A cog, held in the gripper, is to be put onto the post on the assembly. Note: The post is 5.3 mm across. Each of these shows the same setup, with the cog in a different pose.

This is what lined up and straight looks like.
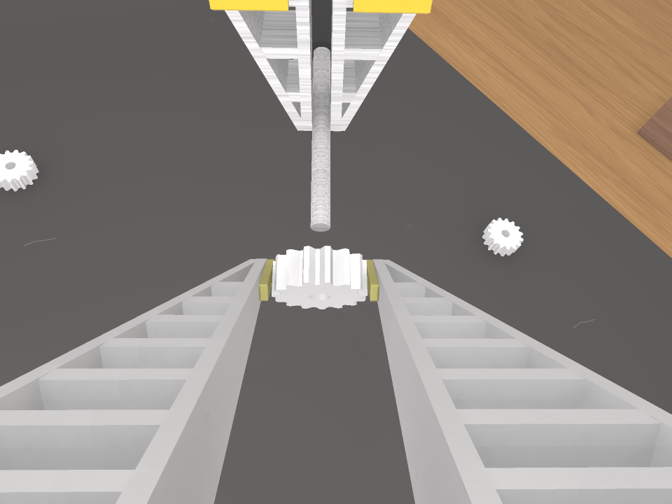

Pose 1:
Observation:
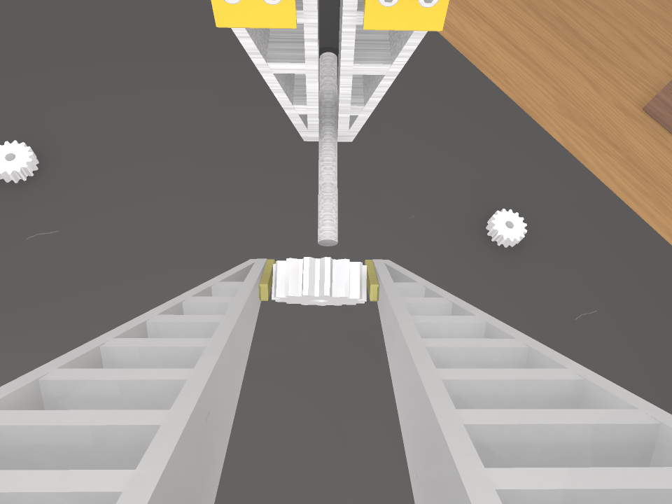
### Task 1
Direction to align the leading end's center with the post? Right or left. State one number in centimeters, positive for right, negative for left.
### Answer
0.2
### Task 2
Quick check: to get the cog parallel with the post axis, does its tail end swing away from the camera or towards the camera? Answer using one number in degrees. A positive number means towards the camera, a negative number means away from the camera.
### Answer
6.6
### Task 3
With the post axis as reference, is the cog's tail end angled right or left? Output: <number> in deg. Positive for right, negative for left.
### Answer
-1.2
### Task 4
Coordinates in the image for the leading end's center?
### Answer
[320, 265]
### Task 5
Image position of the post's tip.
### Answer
[327, 242]
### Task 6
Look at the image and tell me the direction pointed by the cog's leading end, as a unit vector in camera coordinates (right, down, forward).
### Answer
[0.02, -0.98, 0.21]

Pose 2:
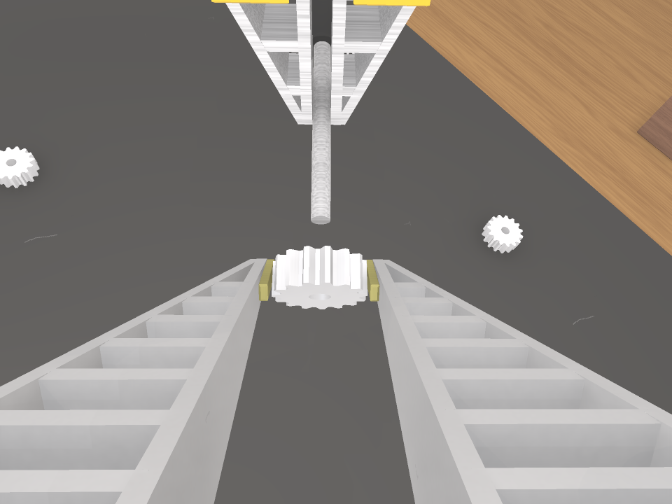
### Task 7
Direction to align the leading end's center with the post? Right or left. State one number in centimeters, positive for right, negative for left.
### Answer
0.0
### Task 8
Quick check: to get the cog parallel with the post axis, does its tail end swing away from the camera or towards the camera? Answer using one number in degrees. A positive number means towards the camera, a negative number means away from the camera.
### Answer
0.0
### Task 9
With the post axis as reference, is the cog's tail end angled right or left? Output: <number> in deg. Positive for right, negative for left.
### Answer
0.0
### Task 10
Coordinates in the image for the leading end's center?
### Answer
[320, 263]
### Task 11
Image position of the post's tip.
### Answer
[320, 220]
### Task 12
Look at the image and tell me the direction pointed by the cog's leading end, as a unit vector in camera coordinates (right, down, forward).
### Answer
[0.00, -0.93, 0.37]

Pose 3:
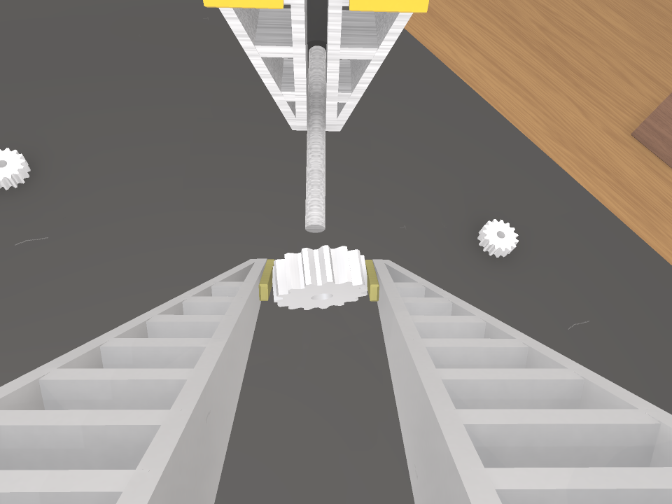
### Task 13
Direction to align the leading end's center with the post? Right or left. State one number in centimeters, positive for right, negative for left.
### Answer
-0.1
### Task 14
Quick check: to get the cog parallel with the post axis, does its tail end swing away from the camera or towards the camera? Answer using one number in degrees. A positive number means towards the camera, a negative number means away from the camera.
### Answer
0.3
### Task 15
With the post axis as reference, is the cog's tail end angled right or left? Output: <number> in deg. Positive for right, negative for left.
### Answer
7.0
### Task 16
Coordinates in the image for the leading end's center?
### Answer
[318, 263]
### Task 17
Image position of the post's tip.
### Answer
[315, 228]
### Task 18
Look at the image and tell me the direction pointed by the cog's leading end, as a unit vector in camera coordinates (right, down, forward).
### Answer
[-0.12, -0.93, 0.35]

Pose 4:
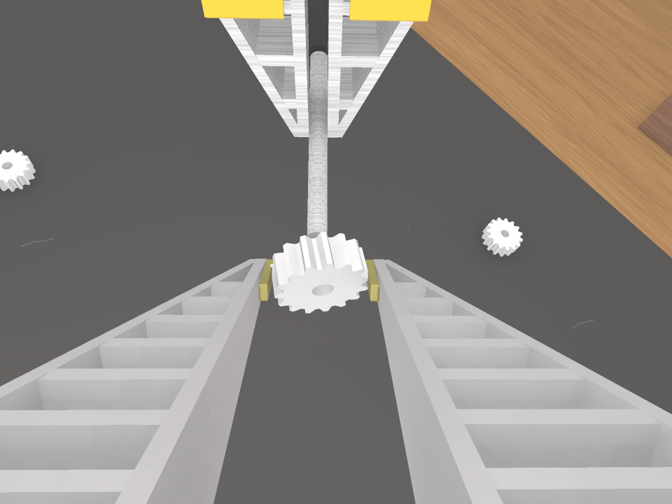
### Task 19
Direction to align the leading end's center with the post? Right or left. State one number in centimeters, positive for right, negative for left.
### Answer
0.0
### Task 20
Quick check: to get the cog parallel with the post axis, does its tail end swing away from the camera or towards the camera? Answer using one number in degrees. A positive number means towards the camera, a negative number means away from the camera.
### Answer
-12.8
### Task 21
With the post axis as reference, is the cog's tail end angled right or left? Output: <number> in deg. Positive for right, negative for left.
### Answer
10.1
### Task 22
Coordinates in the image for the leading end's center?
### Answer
[316, 259]
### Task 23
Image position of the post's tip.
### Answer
[317, 236]
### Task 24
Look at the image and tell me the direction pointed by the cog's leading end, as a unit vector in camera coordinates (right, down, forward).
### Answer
[-0.19, -0.82, 0.54]

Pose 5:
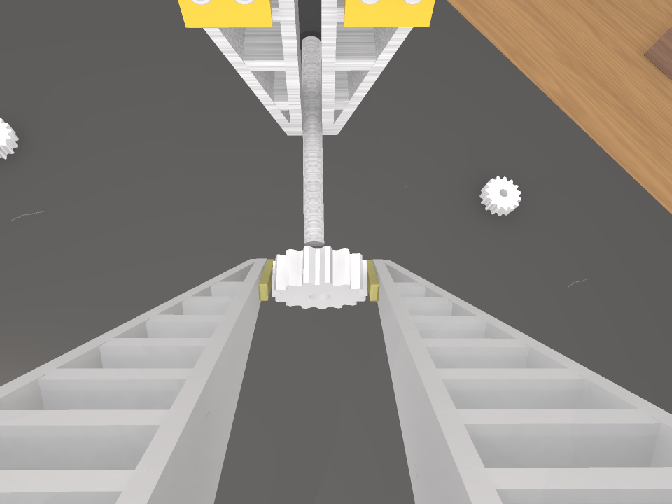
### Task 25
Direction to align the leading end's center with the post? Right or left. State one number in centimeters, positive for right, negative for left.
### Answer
-0.1
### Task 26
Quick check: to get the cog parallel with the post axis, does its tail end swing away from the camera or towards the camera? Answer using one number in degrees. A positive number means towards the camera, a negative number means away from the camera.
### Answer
-8.4
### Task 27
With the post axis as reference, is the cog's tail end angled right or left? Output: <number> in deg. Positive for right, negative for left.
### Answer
-1.4
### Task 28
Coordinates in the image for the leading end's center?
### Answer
[320, 263]
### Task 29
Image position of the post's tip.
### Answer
[314, 244]
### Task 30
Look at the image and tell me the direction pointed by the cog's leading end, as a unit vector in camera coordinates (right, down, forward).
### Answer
[0.00, -0.93, 0.37]

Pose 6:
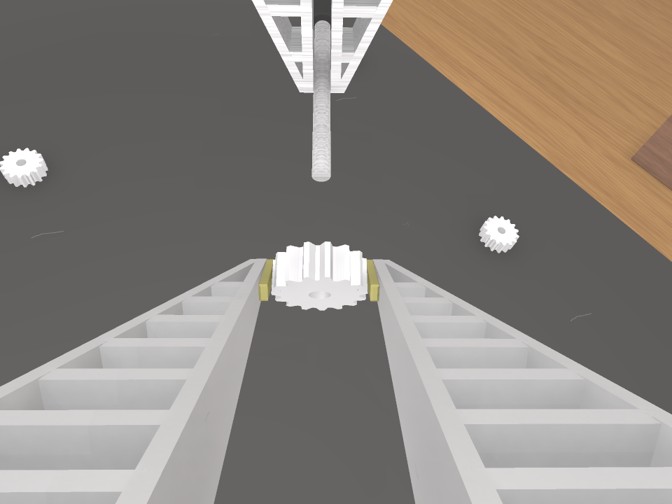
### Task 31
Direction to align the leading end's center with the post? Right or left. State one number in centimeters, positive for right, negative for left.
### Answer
0.0
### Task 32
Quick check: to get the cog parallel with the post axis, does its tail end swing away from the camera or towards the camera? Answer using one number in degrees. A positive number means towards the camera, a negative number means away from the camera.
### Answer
0.0
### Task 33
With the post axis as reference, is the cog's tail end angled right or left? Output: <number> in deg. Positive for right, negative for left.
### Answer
-0.1
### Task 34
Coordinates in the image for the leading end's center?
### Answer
[320, 262]
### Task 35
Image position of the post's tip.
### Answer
[321, 176]
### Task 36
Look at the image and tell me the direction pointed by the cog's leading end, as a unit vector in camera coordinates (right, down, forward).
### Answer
[0.00, -0.90, 0.43]

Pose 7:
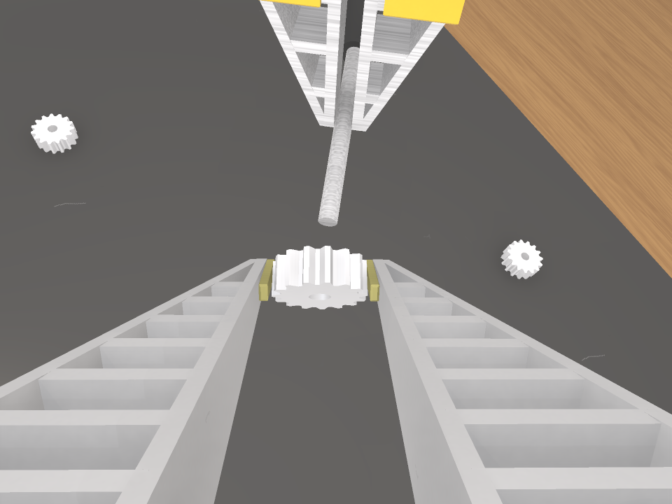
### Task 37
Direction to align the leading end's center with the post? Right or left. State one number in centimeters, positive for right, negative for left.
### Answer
0.0
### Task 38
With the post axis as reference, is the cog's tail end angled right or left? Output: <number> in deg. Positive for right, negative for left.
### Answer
8.1
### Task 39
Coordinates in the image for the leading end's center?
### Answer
[320, 263]
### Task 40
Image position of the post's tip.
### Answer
[327, 222]
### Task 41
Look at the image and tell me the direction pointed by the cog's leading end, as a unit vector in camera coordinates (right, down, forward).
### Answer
[0.00, -0.93, 0.37]
